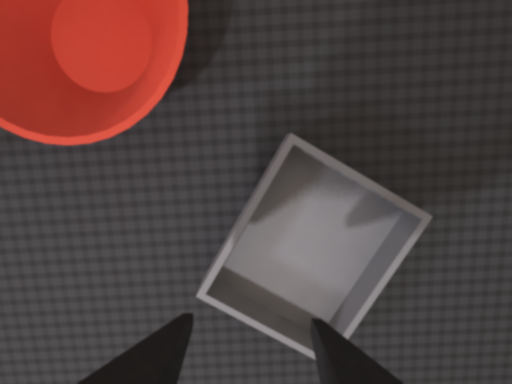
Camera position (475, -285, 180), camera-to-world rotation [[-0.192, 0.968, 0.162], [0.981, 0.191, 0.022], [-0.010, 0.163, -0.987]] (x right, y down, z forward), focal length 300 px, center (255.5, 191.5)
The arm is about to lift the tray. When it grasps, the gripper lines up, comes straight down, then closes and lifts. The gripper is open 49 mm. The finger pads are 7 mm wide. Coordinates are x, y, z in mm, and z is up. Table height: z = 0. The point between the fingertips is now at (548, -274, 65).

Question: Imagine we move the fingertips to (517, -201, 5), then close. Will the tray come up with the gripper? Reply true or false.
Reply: true
